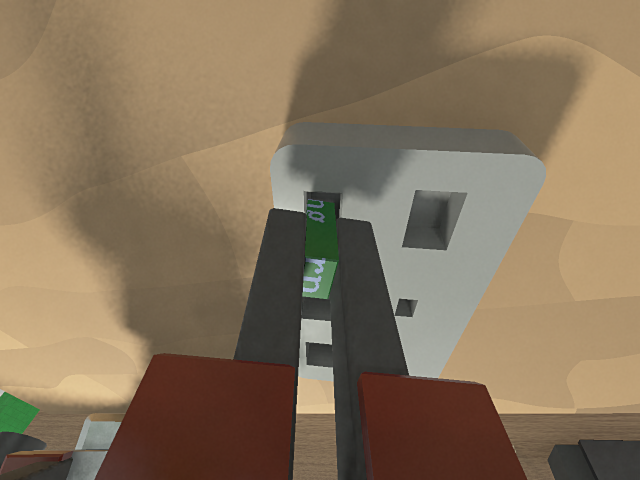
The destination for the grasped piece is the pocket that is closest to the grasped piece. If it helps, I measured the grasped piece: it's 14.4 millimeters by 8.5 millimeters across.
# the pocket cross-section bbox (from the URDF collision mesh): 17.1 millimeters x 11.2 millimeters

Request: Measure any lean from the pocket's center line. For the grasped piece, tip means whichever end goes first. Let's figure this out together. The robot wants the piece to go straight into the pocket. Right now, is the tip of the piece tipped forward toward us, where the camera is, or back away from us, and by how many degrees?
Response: Back away from us, 4 degrees.

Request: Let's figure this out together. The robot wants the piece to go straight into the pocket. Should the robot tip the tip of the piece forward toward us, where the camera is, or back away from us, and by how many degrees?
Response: Forward toward us, 4 degrees.

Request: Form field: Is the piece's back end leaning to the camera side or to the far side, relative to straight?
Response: The back end leans 4° to the camera side.

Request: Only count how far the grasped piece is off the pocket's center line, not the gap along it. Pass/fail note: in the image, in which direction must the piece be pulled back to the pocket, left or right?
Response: Right

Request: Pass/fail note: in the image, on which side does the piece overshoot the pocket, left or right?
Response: Left

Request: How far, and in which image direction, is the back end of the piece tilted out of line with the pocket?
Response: 5° to the right

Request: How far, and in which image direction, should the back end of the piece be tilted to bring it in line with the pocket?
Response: 5° to the left

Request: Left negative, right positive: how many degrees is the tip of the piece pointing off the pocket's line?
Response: -5°

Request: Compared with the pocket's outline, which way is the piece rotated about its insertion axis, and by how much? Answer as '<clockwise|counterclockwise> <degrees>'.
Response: clockwise 9

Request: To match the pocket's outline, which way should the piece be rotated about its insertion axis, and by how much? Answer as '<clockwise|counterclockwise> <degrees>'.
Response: counterclockwise 9

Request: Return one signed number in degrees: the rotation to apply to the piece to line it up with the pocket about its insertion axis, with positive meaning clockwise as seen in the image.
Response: -9
